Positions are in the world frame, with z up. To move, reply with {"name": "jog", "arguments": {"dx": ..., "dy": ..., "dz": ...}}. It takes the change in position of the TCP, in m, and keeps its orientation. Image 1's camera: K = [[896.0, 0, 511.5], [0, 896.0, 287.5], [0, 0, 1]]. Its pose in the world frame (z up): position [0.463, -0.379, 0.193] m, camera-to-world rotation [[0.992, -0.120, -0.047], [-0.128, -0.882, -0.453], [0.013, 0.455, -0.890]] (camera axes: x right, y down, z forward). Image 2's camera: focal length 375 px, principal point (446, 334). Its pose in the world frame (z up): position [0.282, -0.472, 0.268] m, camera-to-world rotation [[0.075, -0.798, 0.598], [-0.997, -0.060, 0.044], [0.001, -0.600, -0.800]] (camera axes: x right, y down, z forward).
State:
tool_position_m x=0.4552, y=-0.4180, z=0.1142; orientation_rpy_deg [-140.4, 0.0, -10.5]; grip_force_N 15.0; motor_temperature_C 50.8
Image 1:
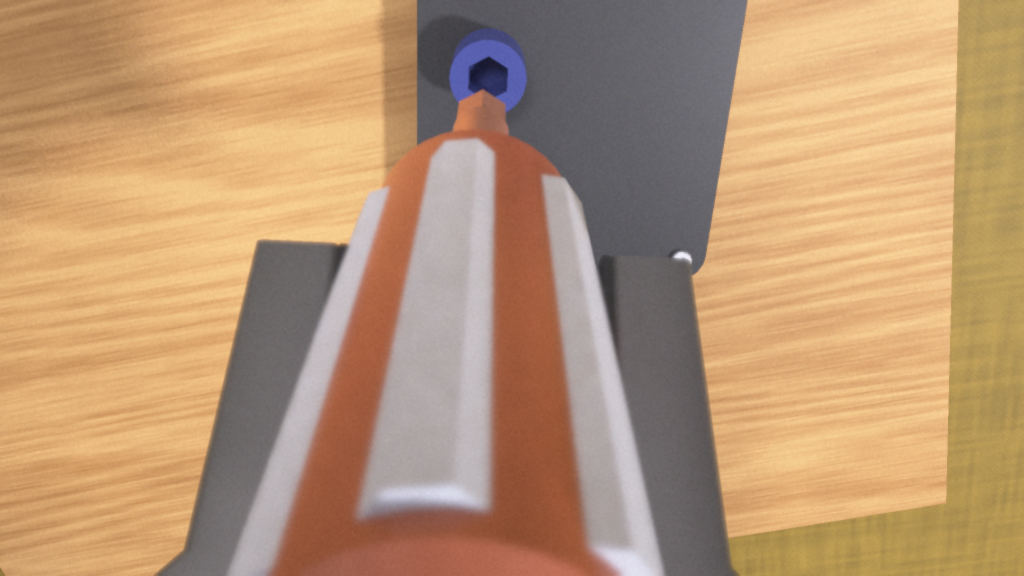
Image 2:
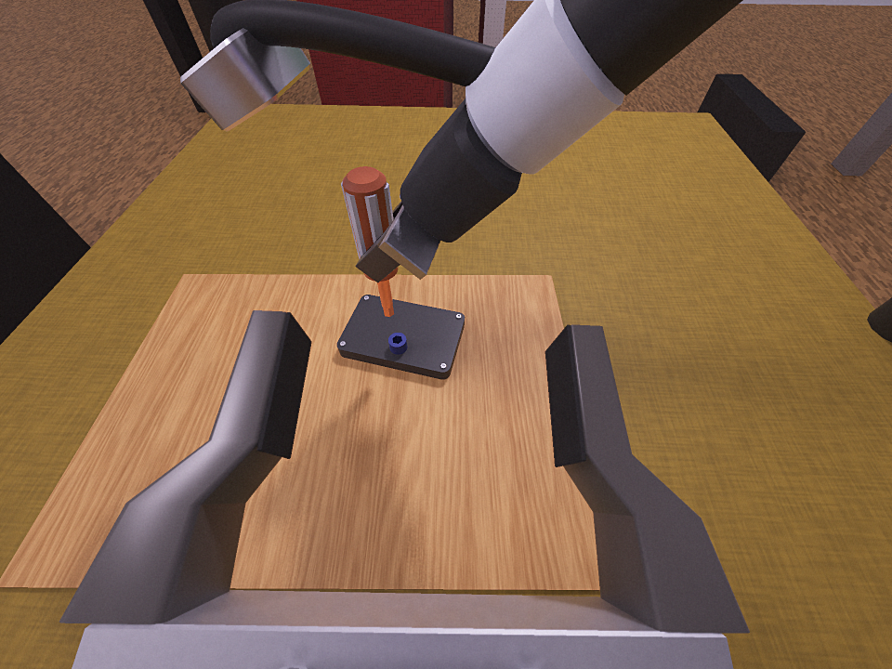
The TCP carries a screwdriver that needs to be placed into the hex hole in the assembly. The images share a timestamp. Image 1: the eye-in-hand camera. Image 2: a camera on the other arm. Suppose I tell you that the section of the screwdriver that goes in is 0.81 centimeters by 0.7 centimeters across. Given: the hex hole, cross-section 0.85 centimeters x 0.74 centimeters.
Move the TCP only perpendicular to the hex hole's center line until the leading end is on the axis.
{"name": "jog", "arguments": {"dx": 0.0002, "dy": -0.0026, "dz": 0.0000}}
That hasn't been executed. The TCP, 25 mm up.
{"name": "jog", "arguments": {"dx": 0.0000, "dy": 0.0000, "dz": 0.0250}}
